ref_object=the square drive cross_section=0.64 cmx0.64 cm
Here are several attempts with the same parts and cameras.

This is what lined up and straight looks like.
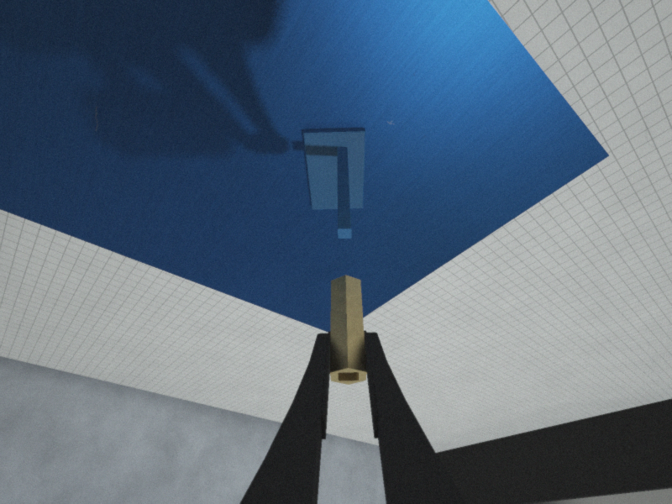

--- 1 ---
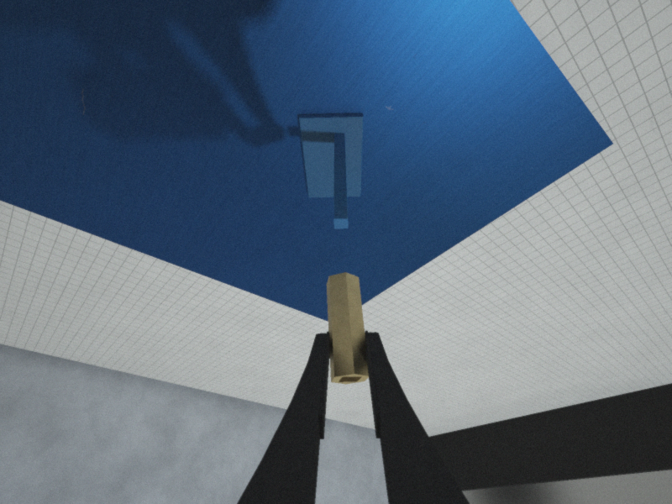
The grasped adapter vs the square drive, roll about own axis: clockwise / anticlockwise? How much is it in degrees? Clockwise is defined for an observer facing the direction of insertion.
clockwise, 12°

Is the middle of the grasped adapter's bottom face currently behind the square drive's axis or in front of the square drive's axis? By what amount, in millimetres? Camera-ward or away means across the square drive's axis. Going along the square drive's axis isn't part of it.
behind, 1.2 mm

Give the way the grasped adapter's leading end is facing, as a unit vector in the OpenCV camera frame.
[-0.07, -0.82, 0.57]
